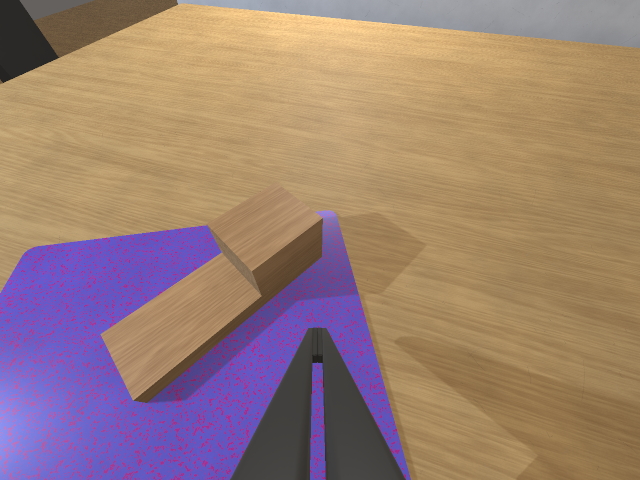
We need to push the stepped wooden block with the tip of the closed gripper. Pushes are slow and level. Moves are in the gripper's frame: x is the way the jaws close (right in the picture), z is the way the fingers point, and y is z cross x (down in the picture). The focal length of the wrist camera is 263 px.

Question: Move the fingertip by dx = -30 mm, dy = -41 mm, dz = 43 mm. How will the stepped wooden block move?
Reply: It slides, and turns counterclockwise by about 10° (seen from above).

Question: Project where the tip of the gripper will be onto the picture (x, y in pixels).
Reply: [275, 248]

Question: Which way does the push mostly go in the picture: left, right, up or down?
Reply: up
